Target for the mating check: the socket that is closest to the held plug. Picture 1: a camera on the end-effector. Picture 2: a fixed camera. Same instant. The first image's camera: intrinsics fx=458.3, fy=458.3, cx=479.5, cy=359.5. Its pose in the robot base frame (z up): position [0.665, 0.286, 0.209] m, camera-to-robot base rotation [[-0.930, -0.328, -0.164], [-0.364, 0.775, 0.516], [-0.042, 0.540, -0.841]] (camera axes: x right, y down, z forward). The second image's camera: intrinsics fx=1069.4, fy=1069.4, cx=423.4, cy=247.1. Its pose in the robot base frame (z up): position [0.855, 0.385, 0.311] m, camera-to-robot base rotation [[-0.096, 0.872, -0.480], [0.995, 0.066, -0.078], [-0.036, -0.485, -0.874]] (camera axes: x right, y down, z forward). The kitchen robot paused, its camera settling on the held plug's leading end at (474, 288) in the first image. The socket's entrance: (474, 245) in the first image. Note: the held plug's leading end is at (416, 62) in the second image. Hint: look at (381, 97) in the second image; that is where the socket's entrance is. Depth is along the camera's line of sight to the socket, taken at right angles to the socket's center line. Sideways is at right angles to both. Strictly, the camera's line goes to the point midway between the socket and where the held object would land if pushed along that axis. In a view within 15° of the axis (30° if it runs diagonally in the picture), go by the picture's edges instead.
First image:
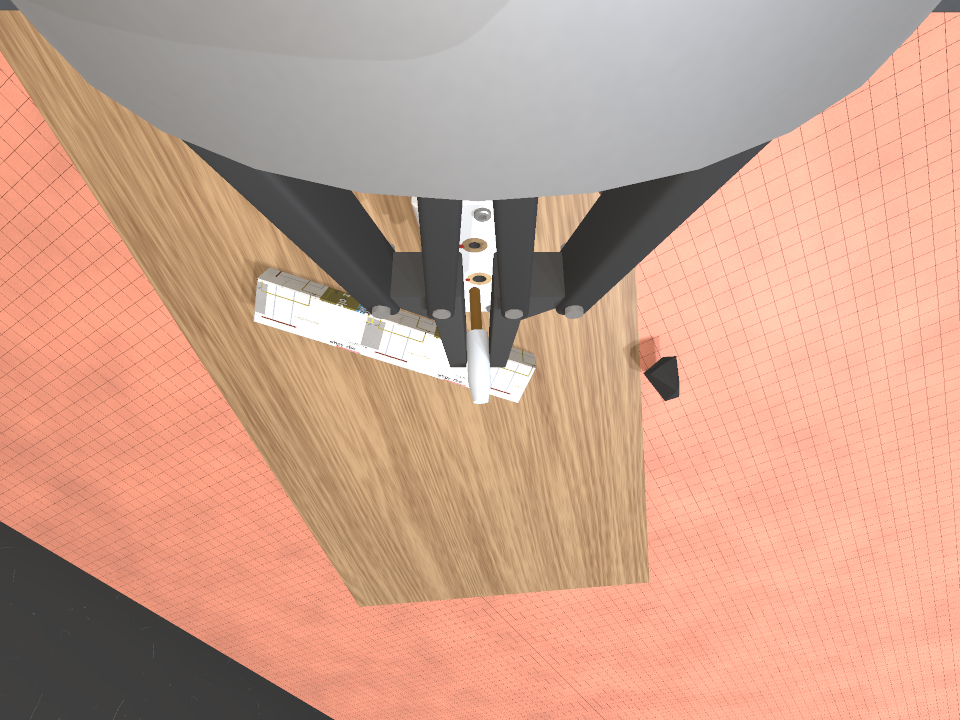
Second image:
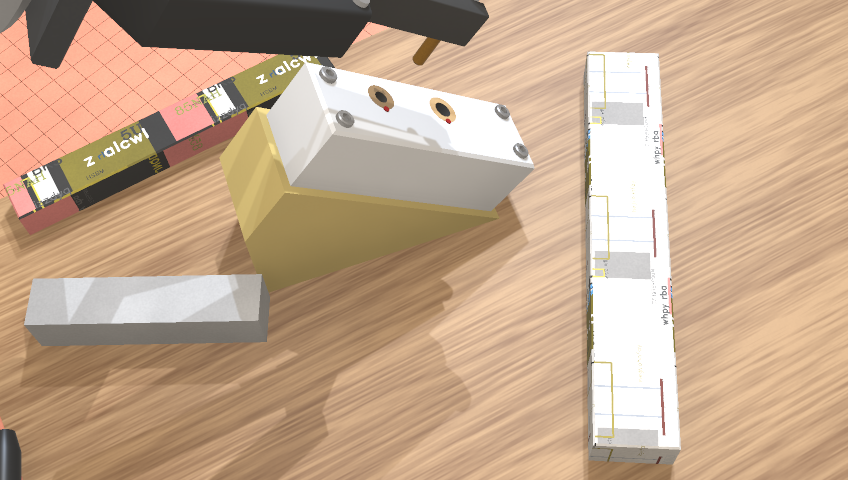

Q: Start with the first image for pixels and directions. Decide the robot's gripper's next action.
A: Tilt the held plug's tail end 3° left, pivoting on its tip. Move the held plug 2.1 mm to the near side. Then slide it straight in.
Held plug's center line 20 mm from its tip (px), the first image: (477, 338)
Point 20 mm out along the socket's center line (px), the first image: (474, 293)
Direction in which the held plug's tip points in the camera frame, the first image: [-0.05, -0.94, 0.34]
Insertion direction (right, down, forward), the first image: [0.00, -0.95, 0.32]
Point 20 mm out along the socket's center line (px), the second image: (416, 54)
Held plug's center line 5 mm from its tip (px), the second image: (425, 50)
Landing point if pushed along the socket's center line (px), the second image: (386, 98)
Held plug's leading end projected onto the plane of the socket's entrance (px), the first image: (474, 248)
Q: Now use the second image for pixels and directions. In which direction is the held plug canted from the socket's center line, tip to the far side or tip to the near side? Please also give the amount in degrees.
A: 1° to the near side
